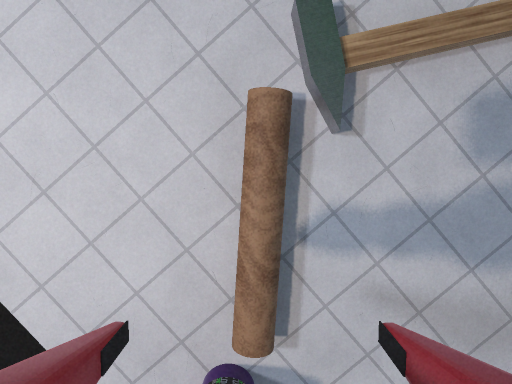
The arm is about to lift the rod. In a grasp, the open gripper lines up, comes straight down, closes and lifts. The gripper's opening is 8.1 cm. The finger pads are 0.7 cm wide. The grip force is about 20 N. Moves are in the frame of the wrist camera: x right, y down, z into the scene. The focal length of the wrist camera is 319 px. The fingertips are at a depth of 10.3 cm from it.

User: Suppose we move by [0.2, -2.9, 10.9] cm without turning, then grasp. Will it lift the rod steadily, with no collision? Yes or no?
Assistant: Yes

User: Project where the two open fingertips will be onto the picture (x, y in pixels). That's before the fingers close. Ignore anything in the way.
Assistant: [197, 216] and [319, 217]
